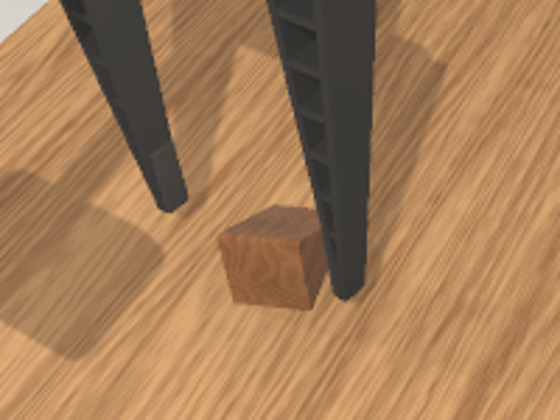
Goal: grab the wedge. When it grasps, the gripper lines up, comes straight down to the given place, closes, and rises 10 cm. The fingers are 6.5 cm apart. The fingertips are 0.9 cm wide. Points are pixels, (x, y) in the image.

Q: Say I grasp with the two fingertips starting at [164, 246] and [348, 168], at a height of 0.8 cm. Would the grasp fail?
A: Yes.
